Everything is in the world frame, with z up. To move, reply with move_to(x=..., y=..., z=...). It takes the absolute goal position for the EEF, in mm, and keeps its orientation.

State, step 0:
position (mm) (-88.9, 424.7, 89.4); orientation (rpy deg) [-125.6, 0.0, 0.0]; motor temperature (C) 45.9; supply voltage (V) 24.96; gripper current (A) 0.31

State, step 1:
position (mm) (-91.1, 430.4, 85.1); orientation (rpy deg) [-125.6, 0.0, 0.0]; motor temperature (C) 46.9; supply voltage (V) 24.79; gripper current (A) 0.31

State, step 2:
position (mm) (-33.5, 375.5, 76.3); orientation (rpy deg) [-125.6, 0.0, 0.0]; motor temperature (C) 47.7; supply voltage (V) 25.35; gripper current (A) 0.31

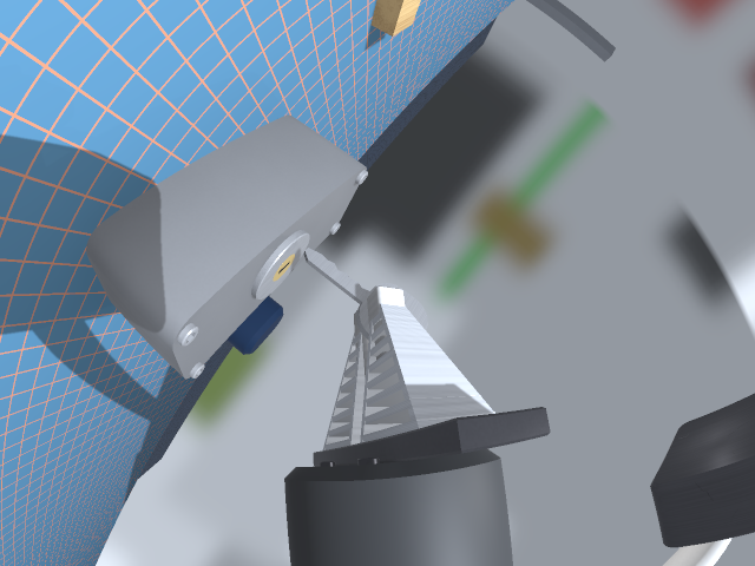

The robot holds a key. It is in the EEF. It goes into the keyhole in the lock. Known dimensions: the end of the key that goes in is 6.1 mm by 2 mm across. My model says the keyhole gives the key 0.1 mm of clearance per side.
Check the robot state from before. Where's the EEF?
(-33.5, 375.5, 76.3)

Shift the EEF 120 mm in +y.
move_to(x=-33.5, y=495.5, z=76.3)
